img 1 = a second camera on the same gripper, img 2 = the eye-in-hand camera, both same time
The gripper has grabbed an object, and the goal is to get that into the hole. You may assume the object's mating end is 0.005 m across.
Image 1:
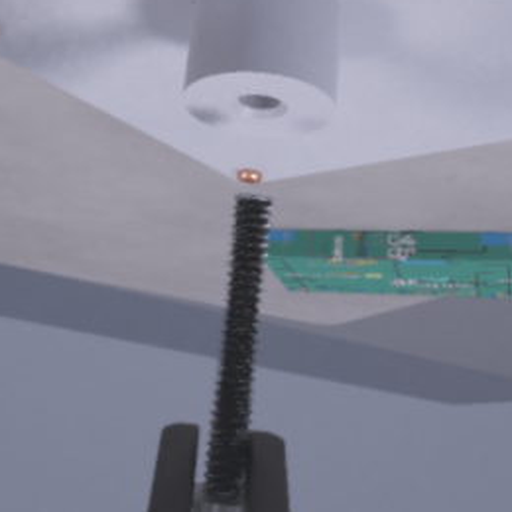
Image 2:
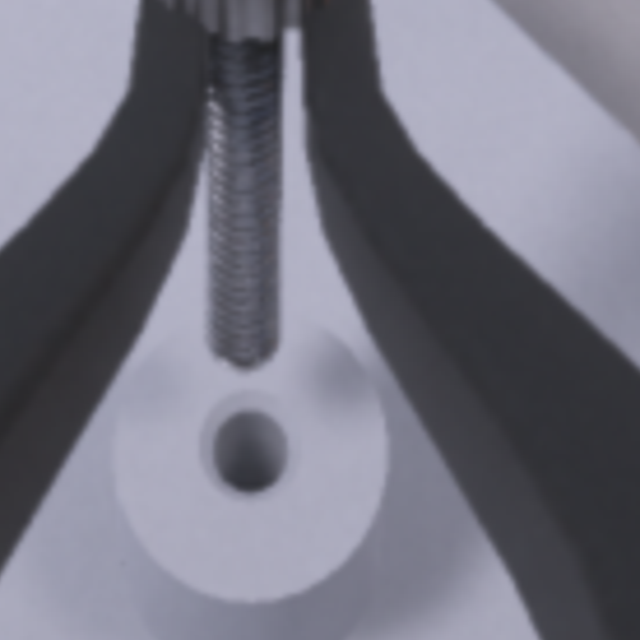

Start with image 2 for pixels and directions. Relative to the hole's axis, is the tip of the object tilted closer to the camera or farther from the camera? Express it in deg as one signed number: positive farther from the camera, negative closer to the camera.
-12

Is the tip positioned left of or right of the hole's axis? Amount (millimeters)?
0 mm

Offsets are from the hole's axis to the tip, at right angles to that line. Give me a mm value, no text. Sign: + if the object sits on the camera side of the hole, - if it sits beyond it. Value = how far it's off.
-2

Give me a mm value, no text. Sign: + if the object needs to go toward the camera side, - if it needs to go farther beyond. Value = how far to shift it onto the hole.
2
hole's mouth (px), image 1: (258, 107)
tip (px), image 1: (254, 196)
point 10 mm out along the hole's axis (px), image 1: (251, 185)
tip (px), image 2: (243, 340)
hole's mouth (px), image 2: (250, 444)
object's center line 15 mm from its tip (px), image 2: (244, 177)
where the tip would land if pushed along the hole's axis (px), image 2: (243, 417)
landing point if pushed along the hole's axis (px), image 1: (261, 113)
